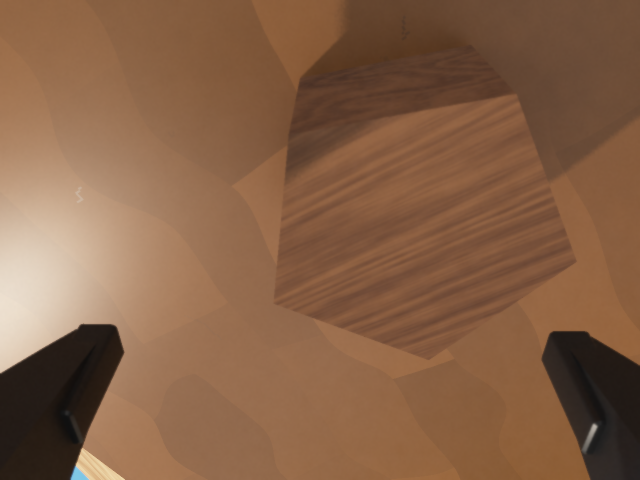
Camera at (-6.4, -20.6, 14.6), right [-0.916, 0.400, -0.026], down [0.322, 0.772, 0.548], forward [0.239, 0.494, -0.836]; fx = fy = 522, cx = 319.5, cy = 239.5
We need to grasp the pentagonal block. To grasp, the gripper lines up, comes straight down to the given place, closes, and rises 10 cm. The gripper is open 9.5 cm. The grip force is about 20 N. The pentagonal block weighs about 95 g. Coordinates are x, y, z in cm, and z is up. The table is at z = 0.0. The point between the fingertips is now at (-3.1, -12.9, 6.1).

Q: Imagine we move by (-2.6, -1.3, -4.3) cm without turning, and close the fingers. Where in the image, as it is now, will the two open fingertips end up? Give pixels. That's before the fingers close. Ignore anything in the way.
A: (226, 169) and (579, 172)

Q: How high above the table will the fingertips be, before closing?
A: 1.8 cm

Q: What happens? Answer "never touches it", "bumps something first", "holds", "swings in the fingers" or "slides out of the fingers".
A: holds
